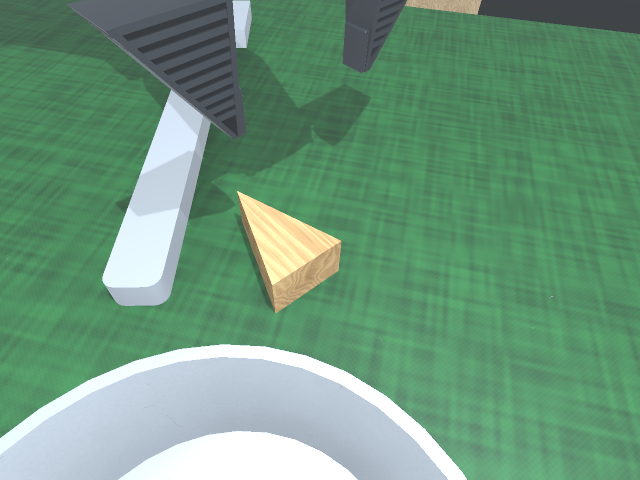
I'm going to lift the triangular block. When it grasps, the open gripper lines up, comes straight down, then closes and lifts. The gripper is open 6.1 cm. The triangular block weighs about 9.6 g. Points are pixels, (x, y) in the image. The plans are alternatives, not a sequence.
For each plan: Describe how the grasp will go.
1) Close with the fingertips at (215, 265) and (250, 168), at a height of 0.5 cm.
It slips out of the fingers as they lift.
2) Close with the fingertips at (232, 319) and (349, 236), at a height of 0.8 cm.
It's held firmly, and lifts cleanly.
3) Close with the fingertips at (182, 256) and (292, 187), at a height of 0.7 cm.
A finger hits the wrench on the way in.
